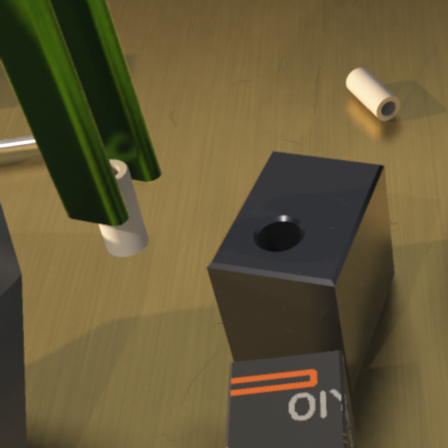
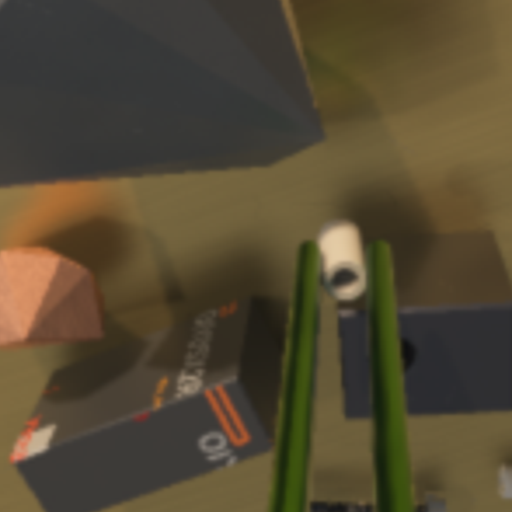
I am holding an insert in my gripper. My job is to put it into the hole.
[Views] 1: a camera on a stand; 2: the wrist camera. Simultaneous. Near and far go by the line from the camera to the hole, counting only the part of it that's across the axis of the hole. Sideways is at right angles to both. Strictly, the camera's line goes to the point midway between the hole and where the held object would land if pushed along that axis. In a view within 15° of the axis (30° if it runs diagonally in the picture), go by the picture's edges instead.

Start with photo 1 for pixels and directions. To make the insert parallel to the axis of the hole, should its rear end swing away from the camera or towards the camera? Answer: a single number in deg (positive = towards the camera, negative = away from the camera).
3

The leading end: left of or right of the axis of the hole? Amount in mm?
left, 30.1 mm

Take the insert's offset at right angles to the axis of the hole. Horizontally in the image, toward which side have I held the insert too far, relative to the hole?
The left.

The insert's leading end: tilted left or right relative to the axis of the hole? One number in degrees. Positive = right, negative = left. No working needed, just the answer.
-2
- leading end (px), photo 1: (127,243)
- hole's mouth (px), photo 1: (279,233)
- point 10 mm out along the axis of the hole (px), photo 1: (272,198)
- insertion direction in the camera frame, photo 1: [0.02, 0.73, 0.68]
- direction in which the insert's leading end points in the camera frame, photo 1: [0.01, 0.77, 0.64]
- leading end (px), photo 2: (339,238)
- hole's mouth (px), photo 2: (393,358)
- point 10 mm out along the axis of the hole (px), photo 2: (396,384)
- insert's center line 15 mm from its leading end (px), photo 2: (343,271)
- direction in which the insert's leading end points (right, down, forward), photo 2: [-0.07, -0.37, 0.93]
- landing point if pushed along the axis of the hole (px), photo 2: (339,235)
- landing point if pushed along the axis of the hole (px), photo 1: (129,247)
